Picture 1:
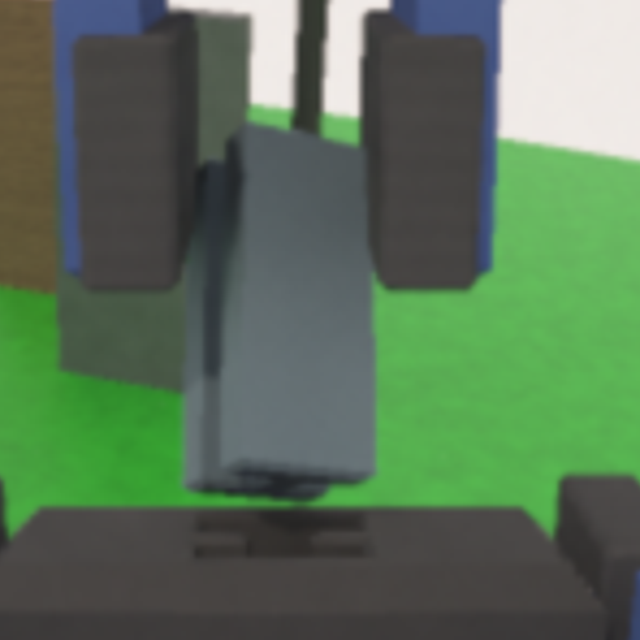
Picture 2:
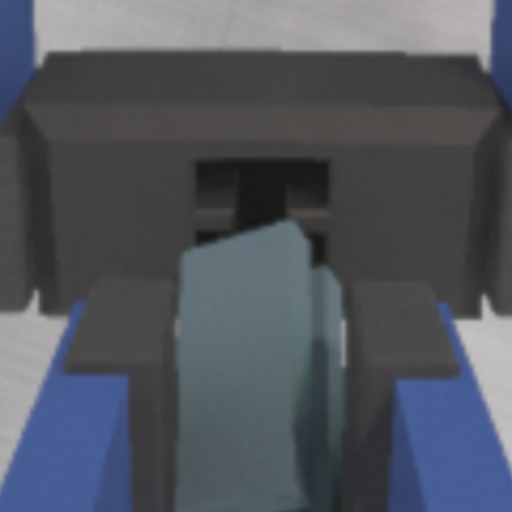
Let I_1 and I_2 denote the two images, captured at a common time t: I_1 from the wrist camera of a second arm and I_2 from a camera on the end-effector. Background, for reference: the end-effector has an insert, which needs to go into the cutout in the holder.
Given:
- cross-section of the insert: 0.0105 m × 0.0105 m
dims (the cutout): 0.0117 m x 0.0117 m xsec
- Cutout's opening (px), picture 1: (280, 534)
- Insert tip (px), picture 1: (277, 487)
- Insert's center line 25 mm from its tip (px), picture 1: (278, 168)
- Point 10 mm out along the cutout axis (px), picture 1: (280, 393)
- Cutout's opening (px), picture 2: (261, 222)
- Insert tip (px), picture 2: (263, 265)
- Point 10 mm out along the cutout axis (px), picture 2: (260, 276)
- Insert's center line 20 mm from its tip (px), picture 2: (261, 464)
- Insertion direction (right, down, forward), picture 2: [0.01, -0.52, 0.85]
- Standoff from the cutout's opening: 2.8 mm
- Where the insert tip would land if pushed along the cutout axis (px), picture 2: (263, 251)
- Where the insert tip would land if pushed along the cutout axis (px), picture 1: (277, 524)
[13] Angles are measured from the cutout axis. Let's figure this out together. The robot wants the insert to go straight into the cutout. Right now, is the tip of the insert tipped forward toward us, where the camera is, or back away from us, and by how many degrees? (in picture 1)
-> Forward toward us, 24 degrees.
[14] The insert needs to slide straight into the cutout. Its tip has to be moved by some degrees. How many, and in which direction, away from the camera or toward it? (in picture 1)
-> 24 degrees, away from the camera.
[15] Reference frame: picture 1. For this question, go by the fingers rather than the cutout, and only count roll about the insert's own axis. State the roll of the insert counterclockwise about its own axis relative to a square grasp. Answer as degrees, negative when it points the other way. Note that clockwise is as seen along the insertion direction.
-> 26
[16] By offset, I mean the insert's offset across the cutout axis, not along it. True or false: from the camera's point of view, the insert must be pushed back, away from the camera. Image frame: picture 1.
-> False
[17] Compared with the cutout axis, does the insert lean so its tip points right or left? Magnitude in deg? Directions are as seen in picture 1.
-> 0°
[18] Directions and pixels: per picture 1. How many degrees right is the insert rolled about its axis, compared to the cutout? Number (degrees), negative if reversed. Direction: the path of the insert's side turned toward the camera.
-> 26
